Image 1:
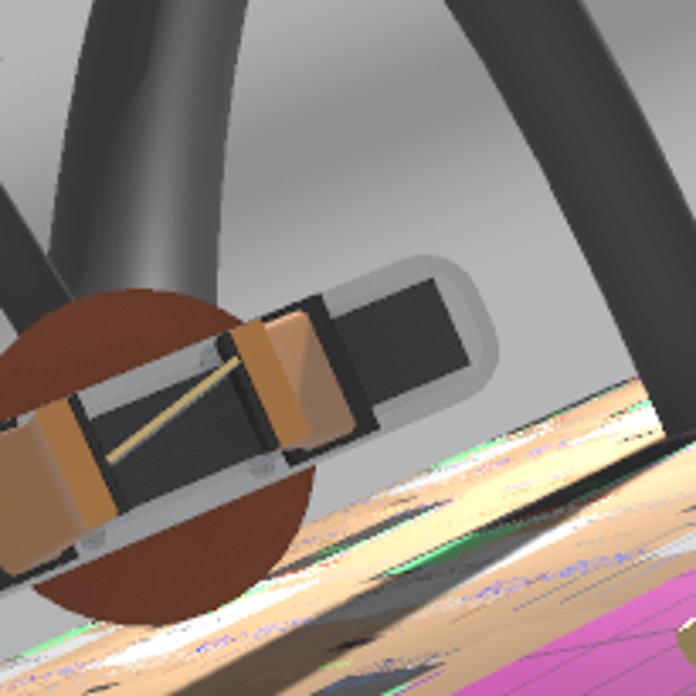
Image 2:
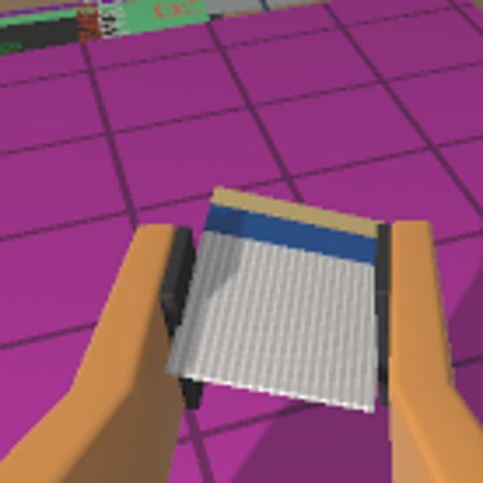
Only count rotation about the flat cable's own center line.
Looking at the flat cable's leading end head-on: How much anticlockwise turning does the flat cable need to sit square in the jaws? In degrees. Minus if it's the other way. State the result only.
-15.4
